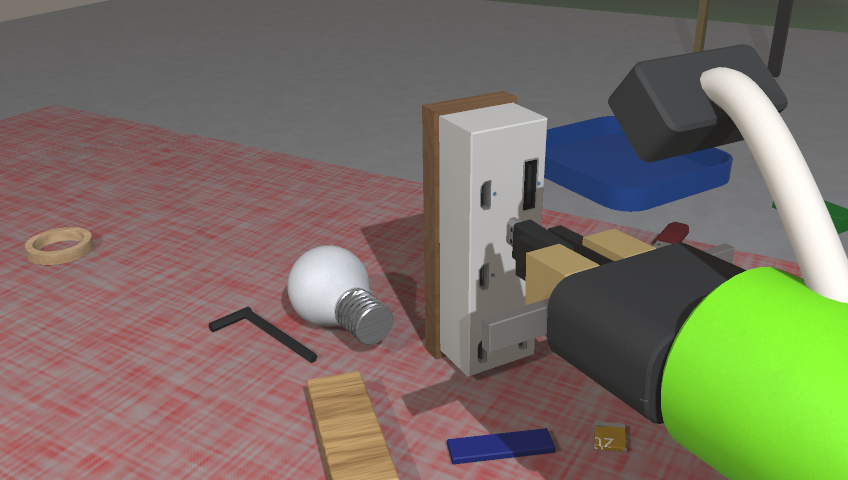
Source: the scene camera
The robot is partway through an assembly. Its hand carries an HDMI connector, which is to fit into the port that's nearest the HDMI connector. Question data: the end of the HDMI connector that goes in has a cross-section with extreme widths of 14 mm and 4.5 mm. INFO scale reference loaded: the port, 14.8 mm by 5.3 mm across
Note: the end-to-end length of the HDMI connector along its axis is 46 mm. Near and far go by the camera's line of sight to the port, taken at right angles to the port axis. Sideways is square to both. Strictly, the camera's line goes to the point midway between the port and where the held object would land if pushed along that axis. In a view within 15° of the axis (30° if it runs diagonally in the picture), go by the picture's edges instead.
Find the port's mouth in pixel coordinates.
[485, 195]

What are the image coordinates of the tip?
[509, 231]

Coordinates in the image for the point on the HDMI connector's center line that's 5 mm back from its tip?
[516, 235]

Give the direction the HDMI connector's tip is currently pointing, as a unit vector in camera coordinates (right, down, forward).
[-0.50, -0.39, 0.77]

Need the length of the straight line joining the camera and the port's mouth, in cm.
41.3 cm

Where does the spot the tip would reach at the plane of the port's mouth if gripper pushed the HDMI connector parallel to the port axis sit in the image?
[478, 210]

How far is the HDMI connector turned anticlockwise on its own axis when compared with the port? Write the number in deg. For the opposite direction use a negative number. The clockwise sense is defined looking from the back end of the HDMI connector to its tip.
0.0
